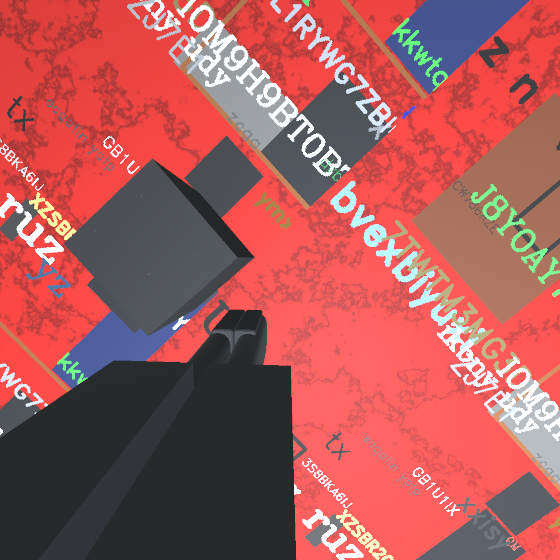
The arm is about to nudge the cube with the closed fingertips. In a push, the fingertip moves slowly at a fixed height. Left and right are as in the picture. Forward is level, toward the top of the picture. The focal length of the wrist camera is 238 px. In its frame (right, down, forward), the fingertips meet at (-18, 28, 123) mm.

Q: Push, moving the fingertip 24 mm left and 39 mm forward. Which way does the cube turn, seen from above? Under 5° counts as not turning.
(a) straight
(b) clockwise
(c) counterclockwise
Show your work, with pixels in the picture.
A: The push goes from (245, 333) to (196, 258).
In the picture, it goes mostly up.
The center of mass is at (178, 251). Projected to the push's height, it's at (159, 251).
The push's line passes right of the center of mass.
Pushing up, right of the center of mass, turns it counterclockwise.
Answer: c

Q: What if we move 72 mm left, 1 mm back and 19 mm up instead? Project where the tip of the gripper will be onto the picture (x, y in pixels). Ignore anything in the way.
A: (80, 347)

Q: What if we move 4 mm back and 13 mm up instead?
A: (241, 350)
